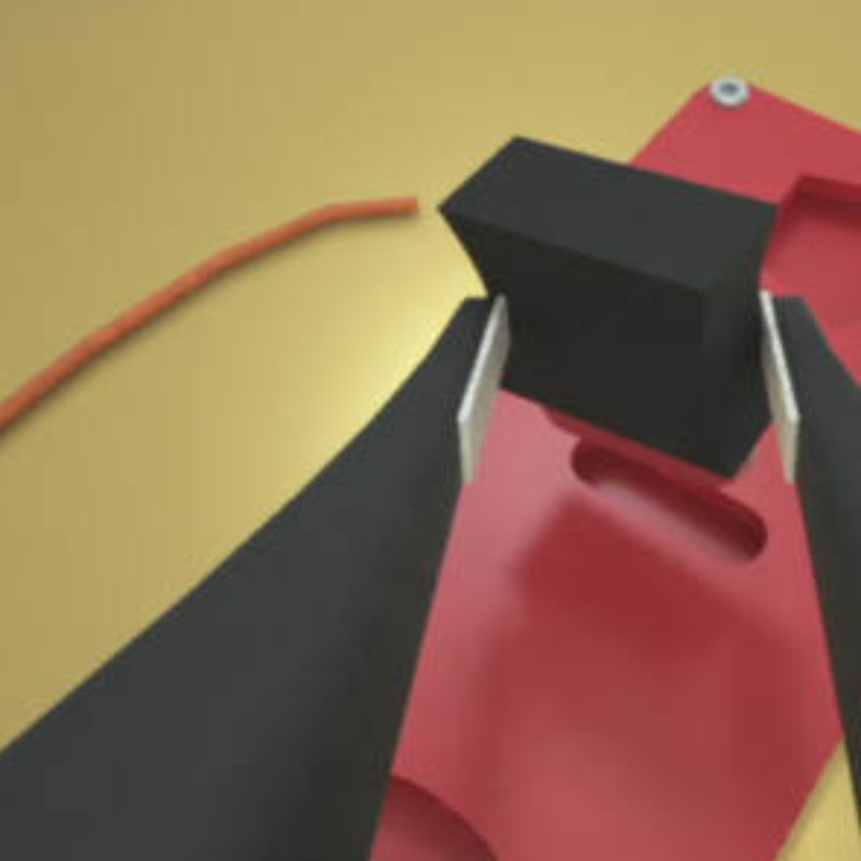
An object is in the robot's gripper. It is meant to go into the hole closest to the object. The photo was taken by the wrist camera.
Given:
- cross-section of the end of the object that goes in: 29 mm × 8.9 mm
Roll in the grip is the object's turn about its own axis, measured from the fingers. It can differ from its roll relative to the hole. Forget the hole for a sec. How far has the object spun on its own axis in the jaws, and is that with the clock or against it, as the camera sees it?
32 degrees with the clock
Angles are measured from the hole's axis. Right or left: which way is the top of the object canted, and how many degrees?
Left, 10 degrees
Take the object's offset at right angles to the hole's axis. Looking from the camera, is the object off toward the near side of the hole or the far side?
Near side
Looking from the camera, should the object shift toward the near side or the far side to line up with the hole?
Far side
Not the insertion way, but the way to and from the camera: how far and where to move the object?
1.9 mm farther from the camera
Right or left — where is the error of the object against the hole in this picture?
Left
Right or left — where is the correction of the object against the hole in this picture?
Right
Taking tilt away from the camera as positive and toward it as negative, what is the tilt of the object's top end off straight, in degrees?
+8°
